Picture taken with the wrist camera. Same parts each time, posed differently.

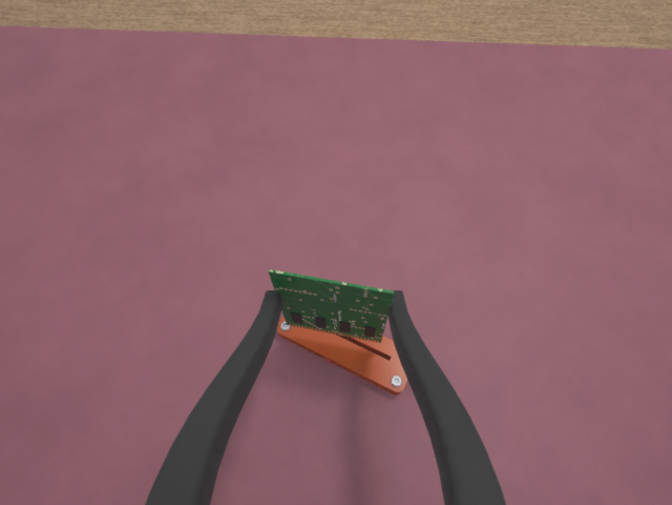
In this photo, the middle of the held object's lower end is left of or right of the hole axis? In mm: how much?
Left, 8.2 mm

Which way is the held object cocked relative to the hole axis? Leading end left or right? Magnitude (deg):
0 degrees

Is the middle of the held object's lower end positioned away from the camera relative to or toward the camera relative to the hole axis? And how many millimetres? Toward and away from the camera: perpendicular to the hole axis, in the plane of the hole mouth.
Toward, 0.9 mm

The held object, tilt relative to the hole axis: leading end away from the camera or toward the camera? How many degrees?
0 degrees

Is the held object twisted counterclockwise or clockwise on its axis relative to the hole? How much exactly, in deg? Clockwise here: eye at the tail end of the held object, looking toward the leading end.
Counterclockwise, 15 degrees

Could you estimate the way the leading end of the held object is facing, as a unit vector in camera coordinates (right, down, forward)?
[0.00, 0.55, 0.84]

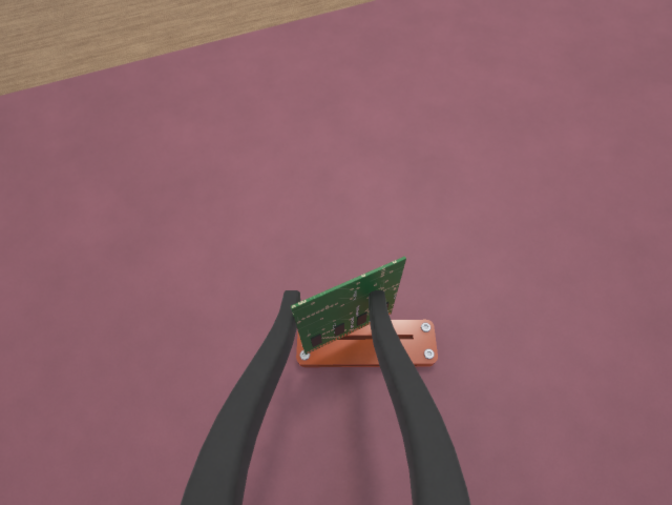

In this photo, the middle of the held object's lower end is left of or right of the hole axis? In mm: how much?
Left, 10.8 mm

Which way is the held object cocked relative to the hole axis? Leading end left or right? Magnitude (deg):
Left, 1 degree

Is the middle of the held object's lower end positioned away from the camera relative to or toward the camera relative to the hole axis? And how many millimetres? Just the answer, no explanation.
Toward, 1.4 mm

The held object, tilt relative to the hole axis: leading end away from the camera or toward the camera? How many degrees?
Toward, 3 degrees

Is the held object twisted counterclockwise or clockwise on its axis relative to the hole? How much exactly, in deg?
Counterclockwise, 26 degrees

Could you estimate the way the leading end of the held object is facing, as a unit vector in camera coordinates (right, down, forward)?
[0.00, 0.55, 0.84]

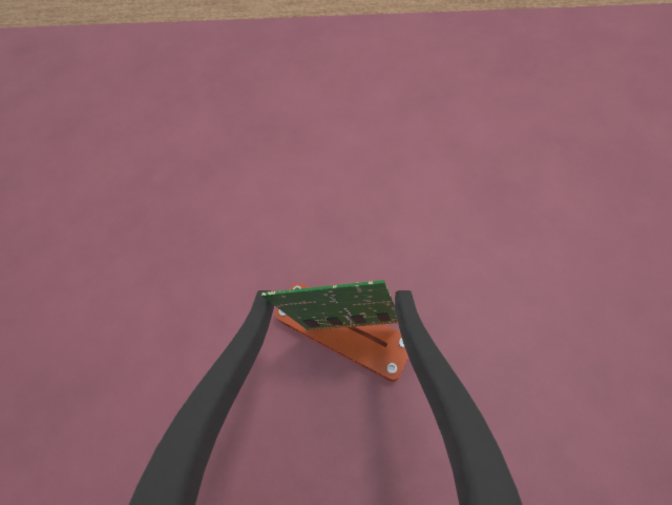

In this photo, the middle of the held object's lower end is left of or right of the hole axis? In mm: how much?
Right, 5.0 mm

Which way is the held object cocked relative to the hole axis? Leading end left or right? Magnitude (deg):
Right, 10 degrees

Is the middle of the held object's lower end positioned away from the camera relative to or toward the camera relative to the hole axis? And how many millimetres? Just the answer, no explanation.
Toward, 4.3 mm

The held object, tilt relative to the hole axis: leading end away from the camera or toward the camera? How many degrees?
Away, 2 degrees

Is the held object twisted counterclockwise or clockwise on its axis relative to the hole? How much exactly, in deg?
Counterclockwise, 29 degrees

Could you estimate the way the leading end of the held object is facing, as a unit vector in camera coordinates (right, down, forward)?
[0.24, 0.44, 0.86]

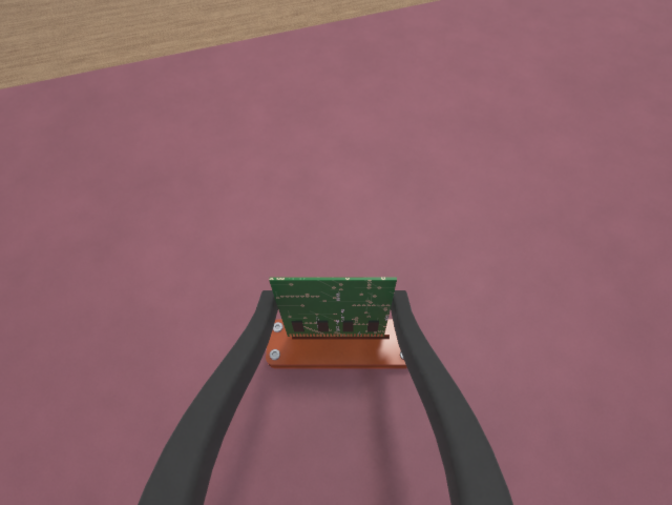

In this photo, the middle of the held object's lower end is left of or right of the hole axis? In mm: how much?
Left, 2.8 mm

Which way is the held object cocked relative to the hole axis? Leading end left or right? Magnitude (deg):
0 degrees

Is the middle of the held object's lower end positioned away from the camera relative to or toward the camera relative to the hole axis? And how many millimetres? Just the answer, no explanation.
Away, 0.1 mm

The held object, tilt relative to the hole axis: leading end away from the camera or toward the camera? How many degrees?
Toward, 2 degrees

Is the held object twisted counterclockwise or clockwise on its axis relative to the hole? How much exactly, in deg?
0 degrees

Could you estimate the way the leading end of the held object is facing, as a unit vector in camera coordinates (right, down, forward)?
[0.00, 0.58, 0.81]

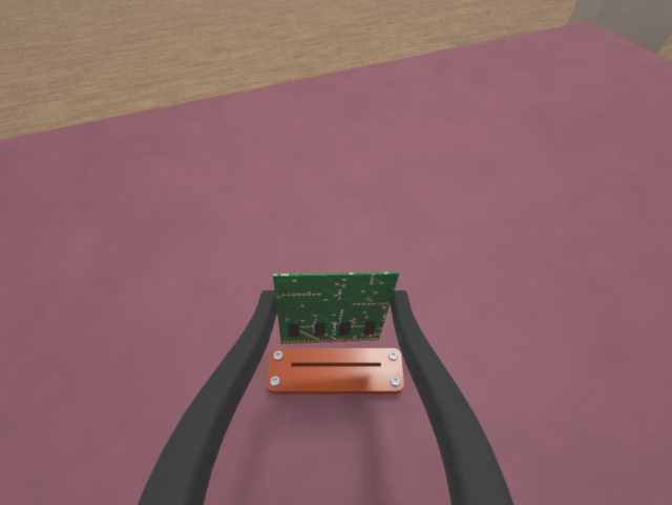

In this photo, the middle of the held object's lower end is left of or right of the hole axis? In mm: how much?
Left, 2.6 mm

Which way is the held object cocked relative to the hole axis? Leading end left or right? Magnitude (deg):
Left, 4 degrees

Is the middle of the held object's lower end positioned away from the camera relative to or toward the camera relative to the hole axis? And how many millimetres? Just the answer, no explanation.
Away, 2.7 mm

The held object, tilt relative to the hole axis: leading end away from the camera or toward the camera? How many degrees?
Toward, 3 degrees

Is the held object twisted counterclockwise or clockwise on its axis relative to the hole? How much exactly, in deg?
Counterclockwise, 4 degrees

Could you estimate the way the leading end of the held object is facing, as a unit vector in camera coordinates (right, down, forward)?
[-0.07, 0.66, 0.75]
